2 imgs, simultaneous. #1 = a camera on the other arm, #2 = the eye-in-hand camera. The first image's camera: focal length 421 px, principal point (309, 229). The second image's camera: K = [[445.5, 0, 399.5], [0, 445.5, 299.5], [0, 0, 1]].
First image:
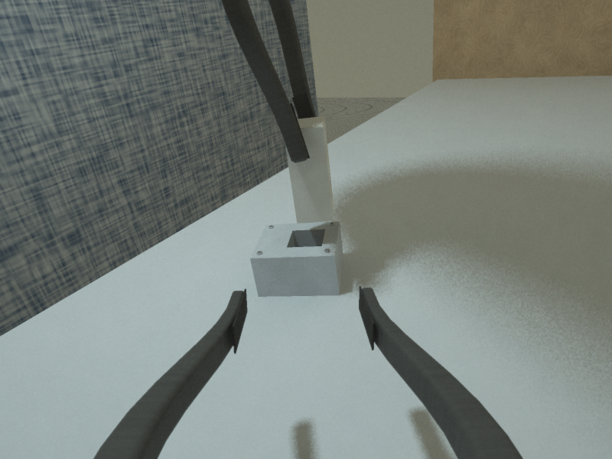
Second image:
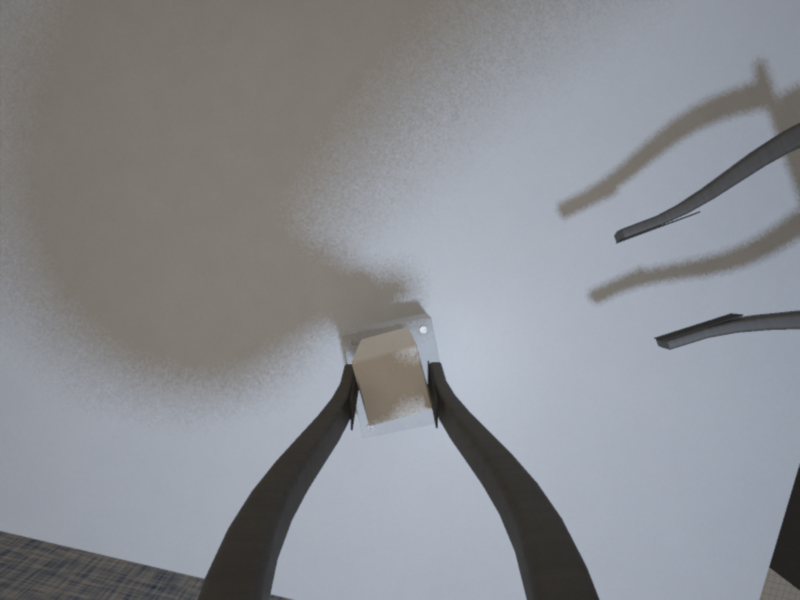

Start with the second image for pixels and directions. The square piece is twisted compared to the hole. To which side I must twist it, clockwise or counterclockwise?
Clockwise

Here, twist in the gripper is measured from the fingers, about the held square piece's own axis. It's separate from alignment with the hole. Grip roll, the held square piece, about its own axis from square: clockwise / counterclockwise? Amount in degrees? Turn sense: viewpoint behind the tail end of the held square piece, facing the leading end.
counterclockwise, 14°

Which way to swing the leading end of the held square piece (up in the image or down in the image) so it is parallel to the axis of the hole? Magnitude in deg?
0°

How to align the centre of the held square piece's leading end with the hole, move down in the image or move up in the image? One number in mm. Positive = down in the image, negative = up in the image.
9

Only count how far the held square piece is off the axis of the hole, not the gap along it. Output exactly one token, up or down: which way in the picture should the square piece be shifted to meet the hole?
down

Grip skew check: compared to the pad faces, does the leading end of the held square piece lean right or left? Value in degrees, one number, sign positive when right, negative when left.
-1
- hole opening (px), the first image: (306, 238)
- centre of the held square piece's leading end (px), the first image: (315, 214)
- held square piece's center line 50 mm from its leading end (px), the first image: (307, 144)
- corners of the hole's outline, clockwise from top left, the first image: (292, 230), (325, 229), (321, 246), (286, 247)
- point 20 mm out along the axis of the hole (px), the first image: (303, 212)
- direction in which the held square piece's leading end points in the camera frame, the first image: [0.12, 0.87, 0.47]
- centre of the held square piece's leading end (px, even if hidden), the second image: (391, 356)
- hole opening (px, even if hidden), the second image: (394, 366)
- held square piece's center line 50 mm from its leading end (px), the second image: (392, 377)
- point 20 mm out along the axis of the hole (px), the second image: (394, 374)
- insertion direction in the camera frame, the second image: [-0.02, -0.04, 1.00]
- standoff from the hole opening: 18 mm
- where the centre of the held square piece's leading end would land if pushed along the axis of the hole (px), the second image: (391, 350)
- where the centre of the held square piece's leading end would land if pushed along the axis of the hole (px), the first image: (318, 237)

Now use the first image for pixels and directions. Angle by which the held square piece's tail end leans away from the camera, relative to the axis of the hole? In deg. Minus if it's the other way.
-1
